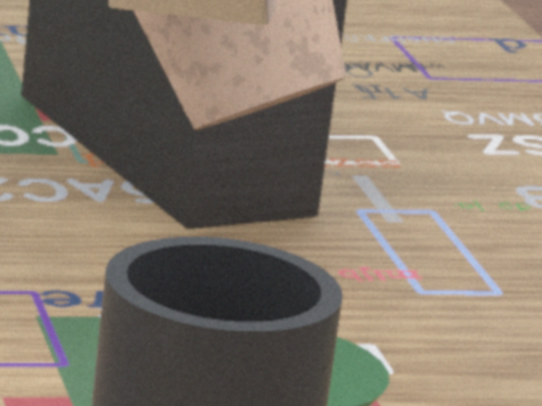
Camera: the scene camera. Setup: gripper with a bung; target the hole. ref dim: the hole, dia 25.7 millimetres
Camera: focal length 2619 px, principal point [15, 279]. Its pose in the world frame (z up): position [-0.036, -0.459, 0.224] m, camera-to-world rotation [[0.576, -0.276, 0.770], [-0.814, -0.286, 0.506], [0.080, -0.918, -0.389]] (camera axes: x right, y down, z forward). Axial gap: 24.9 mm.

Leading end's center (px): [270, 103]
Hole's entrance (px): [224, 281]
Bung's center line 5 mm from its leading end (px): [257, 66]
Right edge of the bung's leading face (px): [346, 77]
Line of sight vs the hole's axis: 68°
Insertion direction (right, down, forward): [-0.08, 0.92, 0.39]
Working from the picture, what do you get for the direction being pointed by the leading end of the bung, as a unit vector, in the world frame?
[-0.08, -0.53, -0.84]
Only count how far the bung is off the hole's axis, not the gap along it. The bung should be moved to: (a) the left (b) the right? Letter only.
a
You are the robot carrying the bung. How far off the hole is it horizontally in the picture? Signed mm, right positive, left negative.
+3.1 mm
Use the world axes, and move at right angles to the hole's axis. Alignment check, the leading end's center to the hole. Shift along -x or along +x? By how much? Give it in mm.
-x, 2.0 mm
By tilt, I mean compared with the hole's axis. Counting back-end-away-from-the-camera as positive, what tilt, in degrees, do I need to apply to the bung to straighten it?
-21 degrees
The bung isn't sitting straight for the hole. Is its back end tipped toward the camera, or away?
Away
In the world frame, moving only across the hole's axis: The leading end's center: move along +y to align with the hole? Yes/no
Yes
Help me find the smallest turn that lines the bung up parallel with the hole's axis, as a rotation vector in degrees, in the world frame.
[32, -5, 0]
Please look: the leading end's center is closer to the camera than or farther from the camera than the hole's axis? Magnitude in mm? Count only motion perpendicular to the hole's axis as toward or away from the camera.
Farther, 0.6 mm
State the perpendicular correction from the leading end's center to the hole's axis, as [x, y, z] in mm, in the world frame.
[-2.0, 2.4, 0.0]
